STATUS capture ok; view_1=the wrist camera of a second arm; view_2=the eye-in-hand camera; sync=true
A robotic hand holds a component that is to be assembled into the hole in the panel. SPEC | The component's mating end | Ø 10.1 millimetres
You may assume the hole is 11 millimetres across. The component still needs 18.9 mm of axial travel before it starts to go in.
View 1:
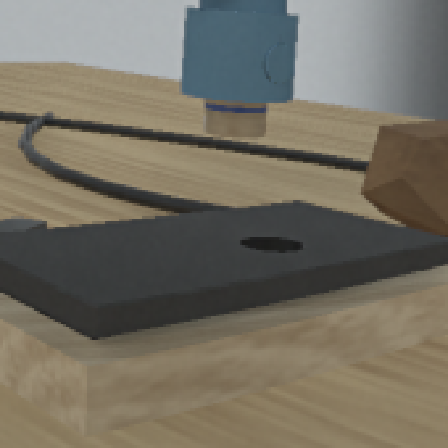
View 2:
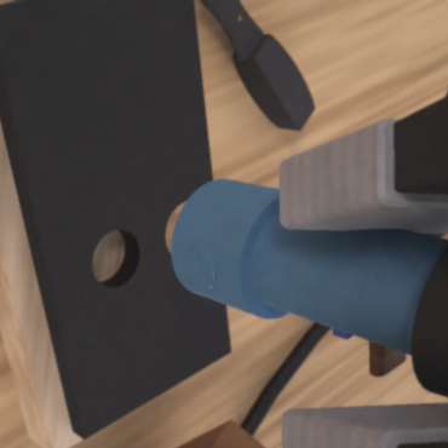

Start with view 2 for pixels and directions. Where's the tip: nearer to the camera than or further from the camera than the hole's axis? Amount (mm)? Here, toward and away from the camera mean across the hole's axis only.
Nearer, 3.7 mm
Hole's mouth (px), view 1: [272, 244]
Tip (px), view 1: [233, 133]
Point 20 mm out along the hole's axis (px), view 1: [281, 126]
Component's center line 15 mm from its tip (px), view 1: [240, 40]
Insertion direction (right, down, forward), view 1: [-0.07, 1.00, 0.05]
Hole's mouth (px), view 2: [116, 258]
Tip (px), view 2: [188, 230]
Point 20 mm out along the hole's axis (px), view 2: [191, 286]
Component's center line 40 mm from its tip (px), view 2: [417, 294]
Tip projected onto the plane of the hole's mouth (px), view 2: [116, 209]
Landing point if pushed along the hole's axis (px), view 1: [226, 248]
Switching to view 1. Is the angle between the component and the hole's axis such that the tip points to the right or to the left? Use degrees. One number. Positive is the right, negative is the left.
0
